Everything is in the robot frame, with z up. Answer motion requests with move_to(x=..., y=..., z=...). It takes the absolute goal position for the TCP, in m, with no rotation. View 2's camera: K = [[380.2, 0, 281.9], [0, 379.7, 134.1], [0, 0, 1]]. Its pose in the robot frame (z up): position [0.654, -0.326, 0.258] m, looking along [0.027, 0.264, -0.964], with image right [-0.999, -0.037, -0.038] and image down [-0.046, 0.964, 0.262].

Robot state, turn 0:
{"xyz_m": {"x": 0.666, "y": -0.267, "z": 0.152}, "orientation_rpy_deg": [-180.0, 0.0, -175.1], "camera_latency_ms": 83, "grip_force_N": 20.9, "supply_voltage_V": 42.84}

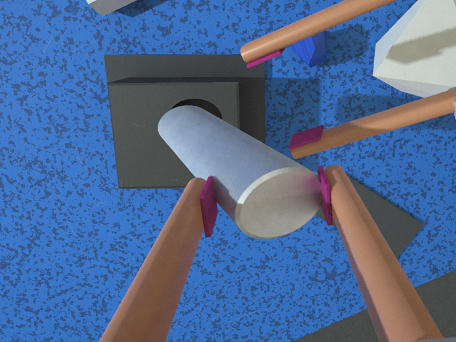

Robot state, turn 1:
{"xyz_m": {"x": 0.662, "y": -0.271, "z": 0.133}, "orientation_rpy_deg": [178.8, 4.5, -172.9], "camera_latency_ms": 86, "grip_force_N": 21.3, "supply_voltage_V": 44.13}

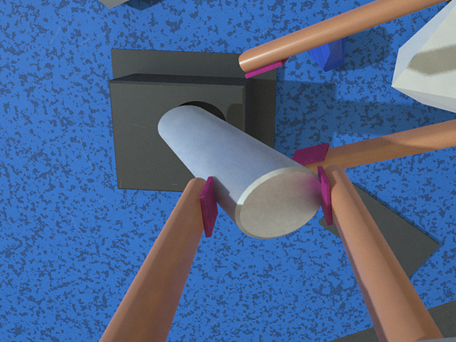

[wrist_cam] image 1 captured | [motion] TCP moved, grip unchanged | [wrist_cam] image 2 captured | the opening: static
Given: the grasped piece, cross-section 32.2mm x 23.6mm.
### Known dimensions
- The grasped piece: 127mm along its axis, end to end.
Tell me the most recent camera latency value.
86 ms
